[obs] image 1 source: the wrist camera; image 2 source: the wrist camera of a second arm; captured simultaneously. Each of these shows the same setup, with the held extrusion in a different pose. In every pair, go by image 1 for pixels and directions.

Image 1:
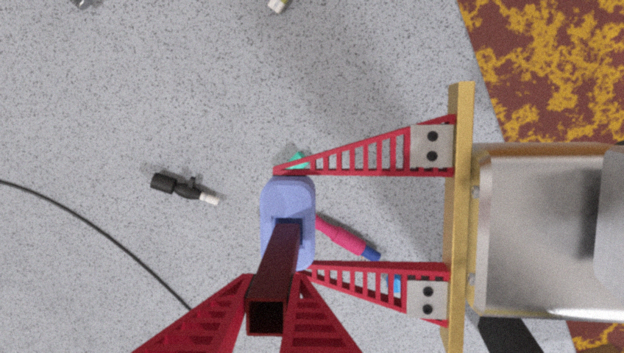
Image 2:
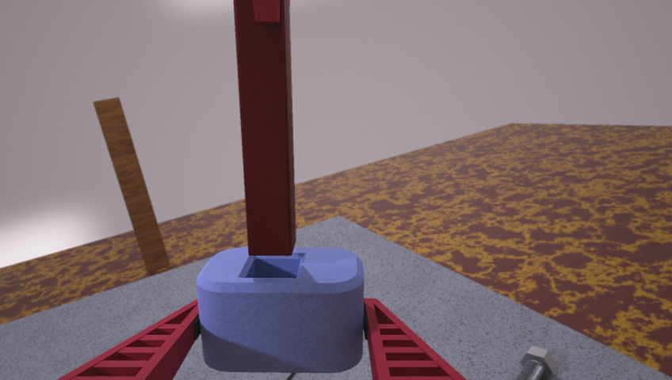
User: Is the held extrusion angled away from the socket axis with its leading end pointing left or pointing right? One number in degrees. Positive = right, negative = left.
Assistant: 0

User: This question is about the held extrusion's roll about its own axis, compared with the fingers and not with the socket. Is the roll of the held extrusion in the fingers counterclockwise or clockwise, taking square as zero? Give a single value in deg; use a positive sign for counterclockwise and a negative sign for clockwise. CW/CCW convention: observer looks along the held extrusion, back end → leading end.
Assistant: 0

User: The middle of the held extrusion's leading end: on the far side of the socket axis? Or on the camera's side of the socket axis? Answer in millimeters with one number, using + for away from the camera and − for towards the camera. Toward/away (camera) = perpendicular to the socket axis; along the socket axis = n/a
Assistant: 0.0

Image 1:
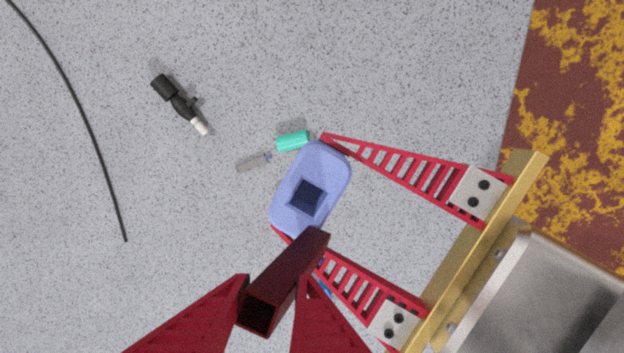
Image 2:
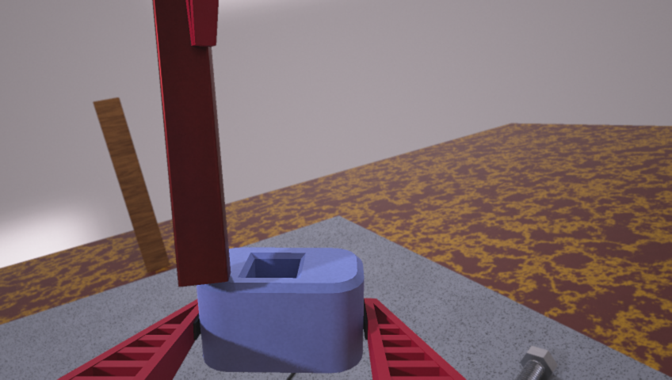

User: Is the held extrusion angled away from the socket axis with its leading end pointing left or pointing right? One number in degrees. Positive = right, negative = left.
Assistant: 14

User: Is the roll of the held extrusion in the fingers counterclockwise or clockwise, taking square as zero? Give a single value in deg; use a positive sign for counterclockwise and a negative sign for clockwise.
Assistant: -18

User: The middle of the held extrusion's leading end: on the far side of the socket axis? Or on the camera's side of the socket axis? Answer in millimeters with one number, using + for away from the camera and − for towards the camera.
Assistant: 16.8
